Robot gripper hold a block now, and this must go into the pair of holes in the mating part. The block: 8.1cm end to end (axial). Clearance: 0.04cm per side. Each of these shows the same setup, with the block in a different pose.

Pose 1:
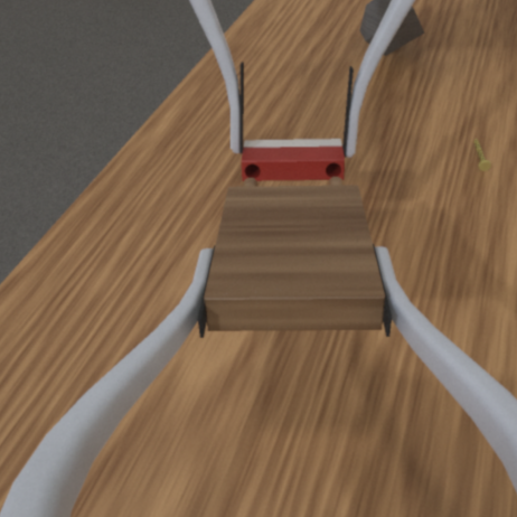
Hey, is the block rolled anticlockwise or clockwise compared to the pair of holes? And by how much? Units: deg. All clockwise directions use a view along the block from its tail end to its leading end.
0°
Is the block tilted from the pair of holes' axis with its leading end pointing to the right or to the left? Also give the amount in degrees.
0°
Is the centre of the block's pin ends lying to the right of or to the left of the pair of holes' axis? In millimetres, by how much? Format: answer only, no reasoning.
0.0 mm
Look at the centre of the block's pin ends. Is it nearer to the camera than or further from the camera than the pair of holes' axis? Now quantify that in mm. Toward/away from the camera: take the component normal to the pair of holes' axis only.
0.0 mm
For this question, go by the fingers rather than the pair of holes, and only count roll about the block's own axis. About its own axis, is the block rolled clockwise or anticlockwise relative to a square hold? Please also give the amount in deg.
0°
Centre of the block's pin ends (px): (293, 183)
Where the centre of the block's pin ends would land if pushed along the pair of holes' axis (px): (292, 170)
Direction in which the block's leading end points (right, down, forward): [0.01, -0.53, 0.84]

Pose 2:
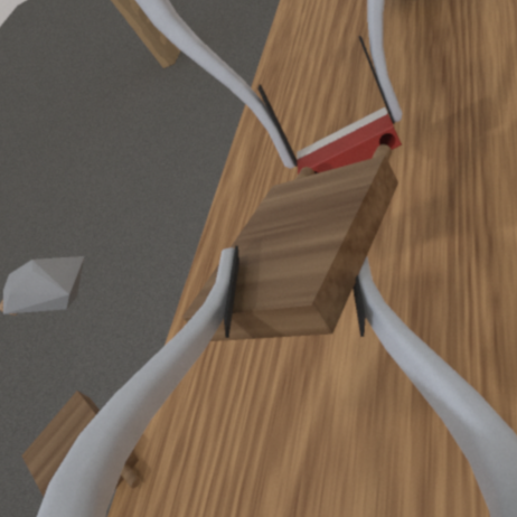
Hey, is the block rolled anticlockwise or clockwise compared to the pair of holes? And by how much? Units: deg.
0°
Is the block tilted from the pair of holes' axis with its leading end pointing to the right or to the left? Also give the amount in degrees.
Right, 24°
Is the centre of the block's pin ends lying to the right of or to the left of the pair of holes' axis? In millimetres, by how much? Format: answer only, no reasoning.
Left, 1.8 mm
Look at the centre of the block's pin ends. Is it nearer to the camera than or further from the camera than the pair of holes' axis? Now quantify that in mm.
Nearer, 6.2 mm
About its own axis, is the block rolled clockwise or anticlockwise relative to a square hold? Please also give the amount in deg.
Anticlockwise, 30°
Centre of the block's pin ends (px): (344, 162)
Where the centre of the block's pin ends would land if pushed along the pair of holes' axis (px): (341, 146)
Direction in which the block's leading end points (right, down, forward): [0.39, -0.66, 0.65]

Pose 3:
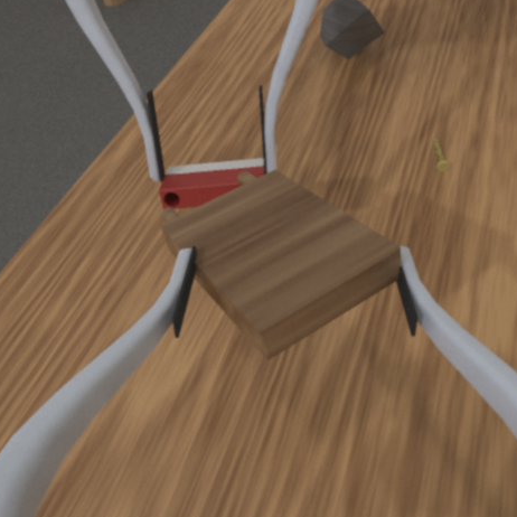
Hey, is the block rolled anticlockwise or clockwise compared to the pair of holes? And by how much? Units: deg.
Anticlockwise, 7°
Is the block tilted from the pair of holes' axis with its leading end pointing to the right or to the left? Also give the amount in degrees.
Left, 30°
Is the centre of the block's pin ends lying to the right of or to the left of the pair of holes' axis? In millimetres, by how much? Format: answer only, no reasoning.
Left, 2.2 mm
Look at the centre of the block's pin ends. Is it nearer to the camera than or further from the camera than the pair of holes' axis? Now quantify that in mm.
Nearer, 4.8 mm
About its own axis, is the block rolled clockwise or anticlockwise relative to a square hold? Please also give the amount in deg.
Anticlockwise, 12°
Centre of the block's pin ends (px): (206, 195)
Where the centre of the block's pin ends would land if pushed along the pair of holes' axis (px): (209, 183)
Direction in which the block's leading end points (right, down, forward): [-0.53, -0.43, 0.73]

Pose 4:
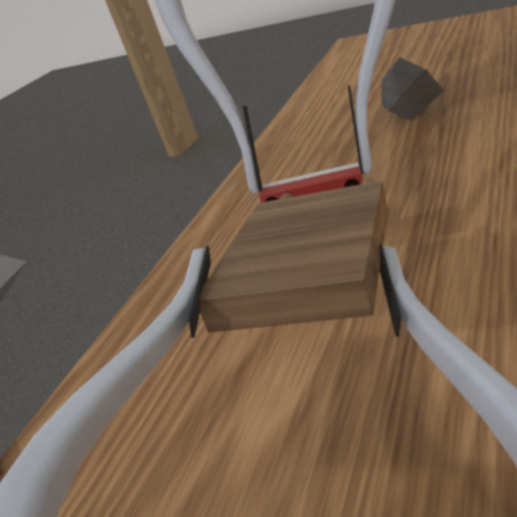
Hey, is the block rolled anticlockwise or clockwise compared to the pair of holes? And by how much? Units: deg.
Anticlockwise, 1°
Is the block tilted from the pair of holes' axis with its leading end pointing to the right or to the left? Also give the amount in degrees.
Right, 9°
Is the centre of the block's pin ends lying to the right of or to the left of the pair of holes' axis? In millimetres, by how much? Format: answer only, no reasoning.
Right, 6.0 mm
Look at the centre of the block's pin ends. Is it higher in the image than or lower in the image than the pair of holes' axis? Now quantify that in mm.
Higher, 2.7 mm
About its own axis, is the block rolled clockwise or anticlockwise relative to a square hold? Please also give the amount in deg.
Anticlockwise, 15°
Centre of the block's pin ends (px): (327, 192)
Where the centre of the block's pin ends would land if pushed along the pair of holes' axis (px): (327, 188)
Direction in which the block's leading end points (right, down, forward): [0.22, -0.47, 0.85]

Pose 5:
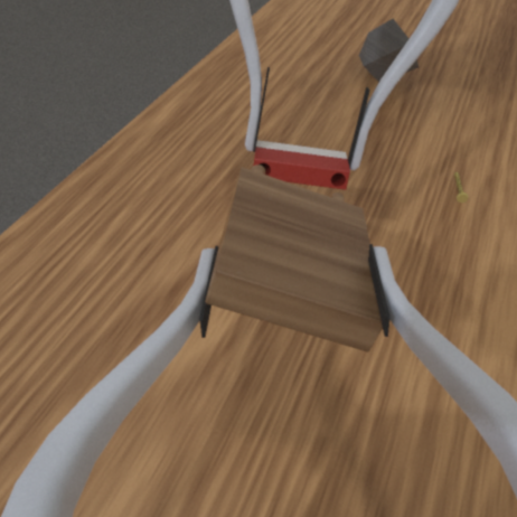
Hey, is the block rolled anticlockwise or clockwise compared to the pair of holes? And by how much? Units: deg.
Clockwise, 12°
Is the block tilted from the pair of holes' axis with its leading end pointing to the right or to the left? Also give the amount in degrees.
Right, 1°
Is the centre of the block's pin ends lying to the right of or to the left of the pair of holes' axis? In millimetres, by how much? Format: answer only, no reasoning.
Left, 1.3 mm
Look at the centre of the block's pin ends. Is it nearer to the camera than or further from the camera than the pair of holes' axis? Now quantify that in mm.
Nearer, 6.5 mm
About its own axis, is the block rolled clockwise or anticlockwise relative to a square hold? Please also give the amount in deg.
Clockwise, 21°
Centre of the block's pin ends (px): (298, 184)
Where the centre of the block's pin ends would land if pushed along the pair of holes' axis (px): (297, 160)
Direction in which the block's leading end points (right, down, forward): [0.03, -0.52, 0.85]

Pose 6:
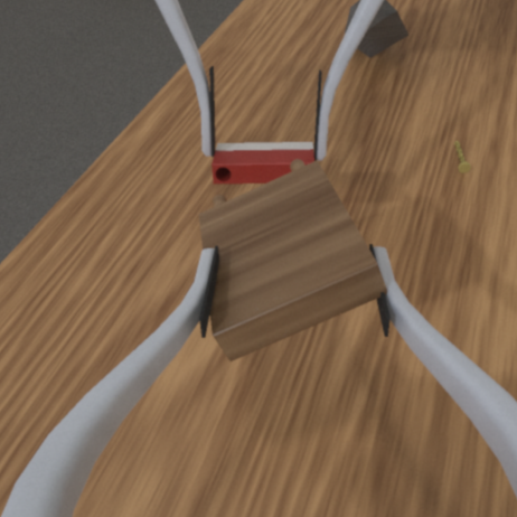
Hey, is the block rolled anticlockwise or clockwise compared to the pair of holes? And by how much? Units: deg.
Anticlockwise, 21°
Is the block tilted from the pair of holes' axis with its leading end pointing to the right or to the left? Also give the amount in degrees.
Left, 11°
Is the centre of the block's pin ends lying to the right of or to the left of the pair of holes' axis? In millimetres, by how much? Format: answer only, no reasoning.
Left, 1.7 mm
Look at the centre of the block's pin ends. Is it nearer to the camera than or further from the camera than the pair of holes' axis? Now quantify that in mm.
Nearer, 1.9 mm
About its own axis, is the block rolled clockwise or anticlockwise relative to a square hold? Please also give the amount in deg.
Anticlockwise, 21°
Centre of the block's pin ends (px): (258, 182)
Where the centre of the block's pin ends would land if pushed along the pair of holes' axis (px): (259, 169)
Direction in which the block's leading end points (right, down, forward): [-0.17, -0.53, 0.83]

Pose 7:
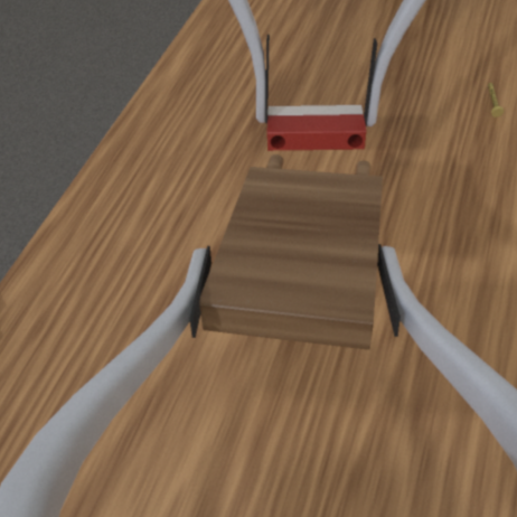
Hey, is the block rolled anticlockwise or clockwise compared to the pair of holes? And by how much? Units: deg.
0°
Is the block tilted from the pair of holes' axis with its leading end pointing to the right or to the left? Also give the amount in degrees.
Right, 9°
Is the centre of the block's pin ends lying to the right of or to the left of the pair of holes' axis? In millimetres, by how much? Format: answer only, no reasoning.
Right, 0.7 mm
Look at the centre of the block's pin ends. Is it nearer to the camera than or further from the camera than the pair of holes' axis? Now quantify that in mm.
Nearer, 7.7 mm
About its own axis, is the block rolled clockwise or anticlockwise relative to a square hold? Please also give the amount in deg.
0°
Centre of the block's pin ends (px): (319, 162)
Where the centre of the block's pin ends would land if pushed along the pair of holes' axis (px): (316, 124)
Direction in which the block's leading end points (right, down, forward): [0.17, -0.66, 0.73]

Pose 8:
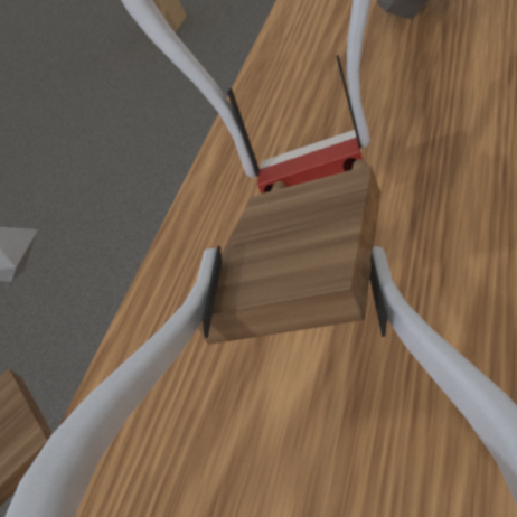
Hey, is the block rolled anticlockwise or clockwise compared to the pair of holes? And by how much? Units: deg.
Anticlockwise, 1°
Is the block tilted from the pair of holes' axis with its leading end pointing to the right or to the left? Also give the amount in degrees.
Right, 9°
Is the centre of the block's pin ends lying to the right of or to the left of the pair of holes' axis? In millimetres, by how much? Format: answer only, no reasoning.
Right, 3.4 mm
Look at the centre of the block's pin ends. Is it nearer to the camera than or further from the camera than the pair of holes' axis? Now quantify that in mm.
Nearer, 2.2 mm
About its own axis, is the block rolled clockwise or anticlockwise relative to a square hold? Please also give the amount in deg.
Anticlockwise, 21°
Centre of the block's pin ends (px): (319, 176)
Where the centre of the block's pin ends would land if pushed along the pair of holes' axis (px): (319, 173)
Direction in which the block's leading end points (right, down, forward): [0.20, -0.57, 0.79]
